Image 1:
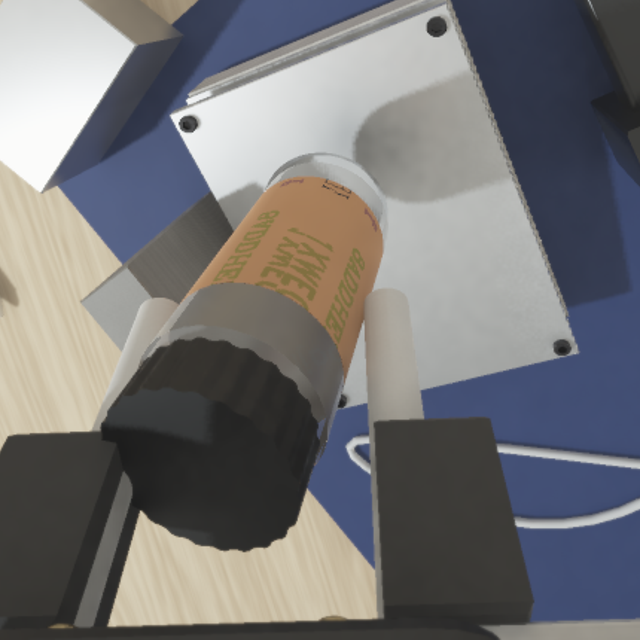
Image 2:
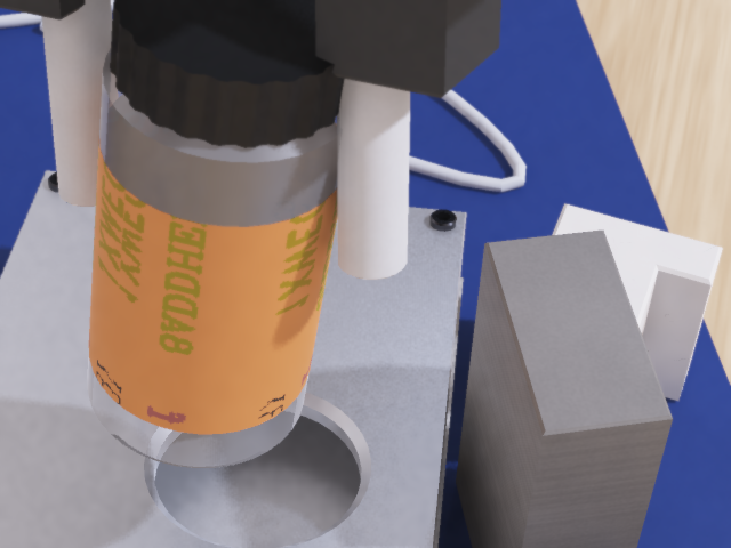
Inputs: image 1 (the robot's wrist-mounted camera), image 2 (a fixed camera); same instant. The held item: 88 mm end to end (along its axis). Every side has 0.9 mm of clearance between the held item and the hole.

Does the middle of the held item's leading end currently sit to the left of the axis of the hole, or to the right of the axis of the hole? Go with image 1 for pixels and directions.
Right

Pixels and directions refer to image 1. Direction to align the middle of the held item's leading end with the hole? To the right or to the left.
Left

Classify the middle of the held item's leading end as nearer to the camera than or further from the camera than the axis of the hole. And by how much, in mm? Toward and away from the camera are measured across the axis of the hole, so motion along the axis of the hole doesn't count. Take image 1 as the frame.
Nearer, 15.3 mm

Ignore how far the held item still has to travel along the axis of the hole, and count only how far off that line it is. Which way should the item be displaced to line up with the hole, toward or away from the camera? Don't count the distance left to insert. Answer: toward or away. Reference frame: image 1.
away

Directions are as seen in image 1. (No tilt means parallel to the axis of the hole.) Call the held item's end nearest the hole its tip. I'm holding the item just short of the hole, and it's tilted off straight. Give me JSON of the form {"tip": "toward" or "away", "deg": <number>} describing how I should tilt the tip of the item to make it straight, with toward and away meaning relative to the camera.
{"tip": "away", "deg": 2}

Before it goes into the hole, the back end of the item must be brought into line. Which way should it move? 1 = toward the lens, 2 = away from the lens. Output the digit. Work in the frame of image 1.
1

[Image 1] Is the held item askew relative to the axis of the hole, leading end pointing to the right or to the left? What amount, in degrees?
Right, 6 degrees

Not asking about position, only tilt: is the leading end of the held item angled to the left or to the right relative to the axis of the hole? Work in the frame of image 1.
Right
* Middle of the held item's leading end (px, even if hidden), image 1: [325, 218]
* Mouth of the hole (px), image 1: [324, 209]
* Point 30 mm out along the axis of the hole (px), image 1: [311, 257]
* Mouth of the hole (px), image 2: [258, 463]
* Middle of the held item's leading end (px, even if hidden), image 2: [195, 391]
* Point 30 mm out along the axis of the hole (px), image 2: [258, 355]
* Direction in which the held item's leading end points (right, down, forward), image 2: [-0.15, 0.72, 0.68]
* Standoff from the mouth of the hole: 29.6 mm
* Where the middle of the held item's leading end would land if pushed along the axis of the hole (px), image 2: [198, 498]
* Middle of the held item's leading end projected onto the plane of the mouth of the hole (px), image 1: [337, 175]

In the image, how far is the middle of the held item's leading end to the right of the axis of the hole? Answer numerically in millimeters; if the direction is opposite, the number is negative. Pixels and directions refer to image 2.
-12.1

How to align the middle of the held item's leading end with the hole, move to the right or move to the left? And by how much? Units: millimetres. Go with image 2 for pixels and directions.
Right, 12.1 mm
